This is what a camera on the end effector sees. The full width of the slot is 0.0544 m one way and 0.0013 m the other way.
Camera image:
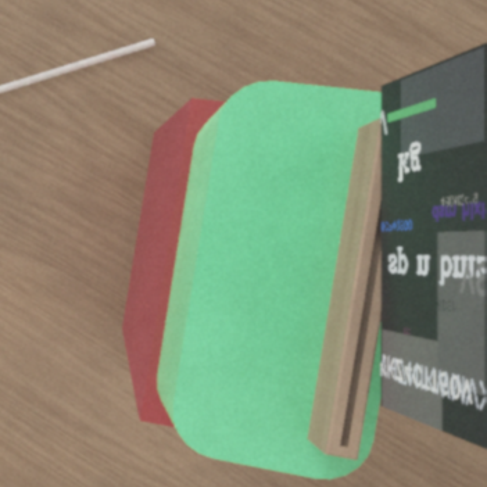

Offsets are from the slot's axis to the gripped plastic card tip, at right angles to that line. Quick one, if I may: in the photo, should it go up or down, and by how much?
Down, 7.5 mm
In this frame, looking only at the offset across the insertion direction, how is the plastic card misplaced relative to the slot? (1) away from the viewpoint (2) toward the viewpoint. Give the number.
1
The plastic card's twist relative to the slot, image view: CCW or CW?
CCW
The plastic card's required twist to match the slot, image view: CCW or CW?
CW
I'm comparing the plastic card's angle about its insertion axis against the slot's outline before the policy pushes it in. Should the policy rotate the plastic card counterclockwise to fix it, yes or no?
No.
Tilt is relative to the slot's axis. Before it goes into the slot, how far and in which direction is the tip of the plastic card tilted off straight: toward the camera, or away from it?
6° toward the camera
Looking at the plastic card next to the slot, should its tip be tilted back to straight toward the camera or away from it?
Its tip should be tilted back away from the camera.
